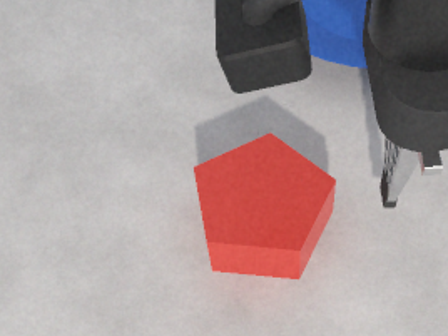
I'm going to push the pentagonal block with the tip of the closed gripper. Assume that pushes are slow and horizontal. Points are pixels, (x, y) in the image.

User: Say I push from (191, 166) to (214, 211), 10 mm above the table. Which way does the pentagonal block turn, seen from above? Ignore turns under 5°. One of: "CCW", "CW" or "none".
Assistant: CCW
